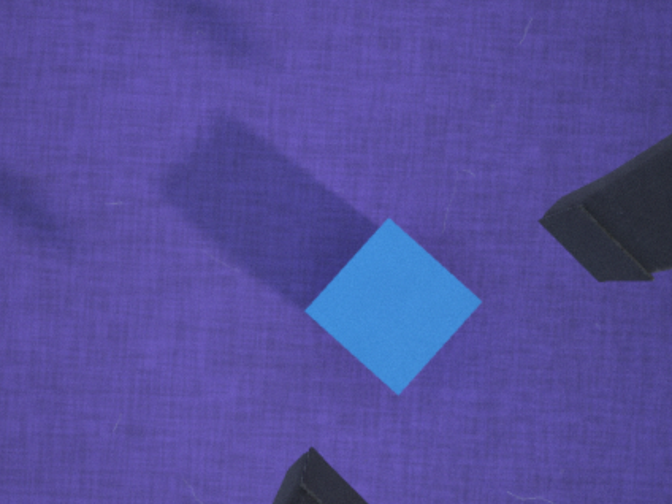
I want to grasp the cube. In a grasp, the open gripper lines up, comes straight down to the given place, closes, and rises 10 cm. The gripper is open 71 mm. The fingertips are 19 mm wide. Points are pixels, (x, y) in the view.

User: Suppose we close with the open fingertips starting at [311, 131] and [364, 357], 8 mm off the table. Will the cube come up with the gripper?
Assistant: No.
